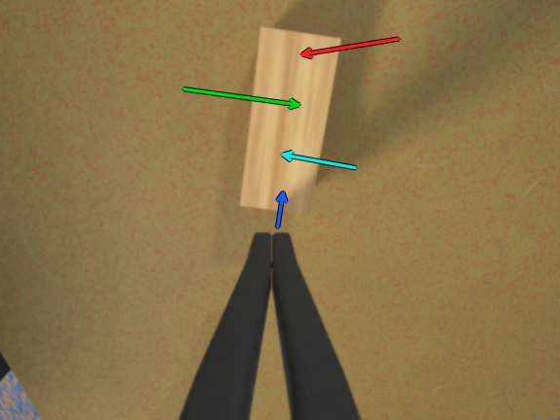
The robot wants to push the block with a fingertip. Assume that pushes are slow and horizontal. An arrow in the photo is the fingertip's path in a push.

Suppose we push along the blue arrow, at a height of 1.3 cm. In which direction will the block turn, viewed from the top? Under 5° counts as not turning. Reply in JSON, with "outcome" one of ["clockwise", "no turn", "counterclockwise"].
{"outcome": "no turn"}
